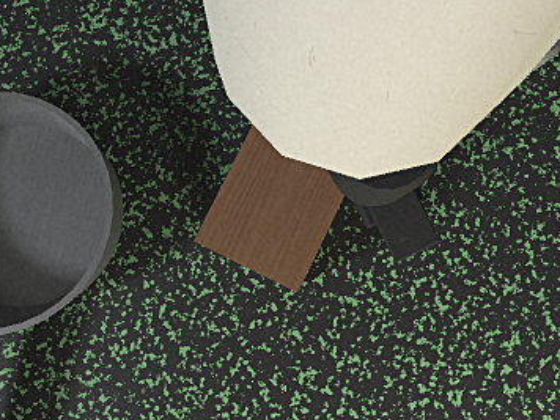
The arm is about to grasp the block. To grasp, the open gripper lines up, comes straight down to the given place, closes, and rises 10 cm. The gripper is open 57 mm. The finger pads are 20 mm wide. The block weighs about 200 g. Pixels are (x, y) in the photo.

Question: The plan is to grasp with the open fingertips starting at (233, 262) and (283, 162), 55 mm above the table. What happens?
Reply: A finger hits the block on the way in.
